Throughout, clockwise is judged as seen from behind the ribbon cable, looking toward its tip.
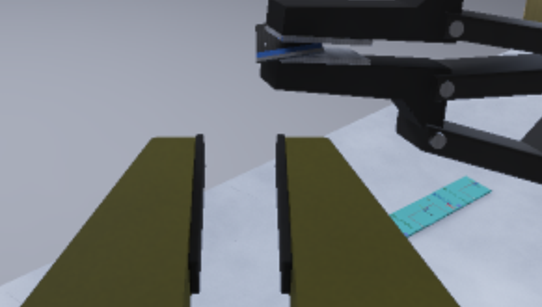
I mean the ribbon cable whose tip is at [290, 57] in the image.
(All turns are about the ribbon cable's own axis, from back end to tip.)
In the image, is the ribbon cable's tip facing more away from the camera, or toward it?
toward

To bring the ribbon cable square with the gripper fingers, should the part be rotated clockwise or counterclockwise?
counterclockwise

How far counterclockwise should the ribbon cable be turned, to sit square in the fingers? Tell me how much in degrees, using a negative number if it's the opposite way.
+16
